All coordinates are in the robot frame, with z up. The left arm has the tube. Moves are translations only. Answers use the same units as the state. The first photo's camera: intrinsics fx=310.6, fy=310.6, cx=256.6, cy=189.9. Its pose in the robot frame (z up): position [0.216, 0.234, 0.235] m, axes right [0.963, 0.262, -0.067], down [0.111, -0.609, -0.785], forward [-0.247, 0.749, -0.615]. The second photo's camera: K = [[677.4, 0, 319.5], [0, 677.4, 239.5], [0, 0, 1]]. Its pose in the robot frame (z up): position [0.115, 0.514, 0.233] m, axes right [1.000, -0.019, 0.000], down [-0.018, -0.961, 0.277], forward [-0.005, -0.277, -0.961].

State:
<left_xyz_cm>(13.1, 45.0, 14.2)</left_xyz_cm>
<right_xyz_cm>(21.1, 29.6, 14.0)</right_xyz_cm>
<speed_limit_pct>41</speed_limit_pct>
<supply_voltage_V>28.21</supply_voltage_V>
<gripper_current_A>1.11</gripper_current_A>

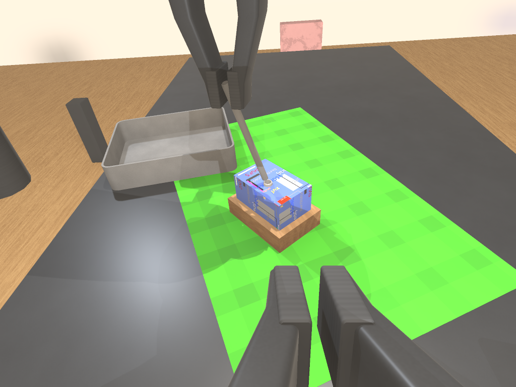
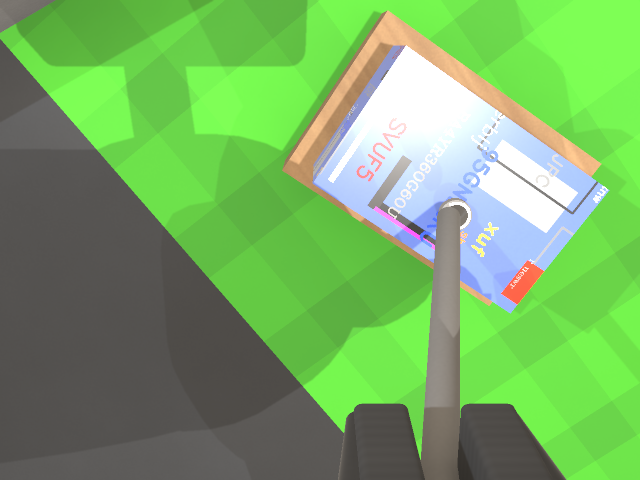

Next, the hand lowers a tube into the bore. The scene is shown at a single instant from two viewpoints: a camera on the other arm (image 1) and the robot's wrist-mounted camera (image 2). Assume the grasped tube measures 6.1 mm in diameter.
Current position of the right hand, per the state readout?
(21.1, 29.6, 14.0)

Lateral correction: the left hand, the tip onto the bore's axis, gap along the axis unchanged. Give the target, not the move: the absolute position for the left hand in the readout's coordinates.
(13.4, 44.9, 14.2)

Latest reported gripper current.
1.11 A
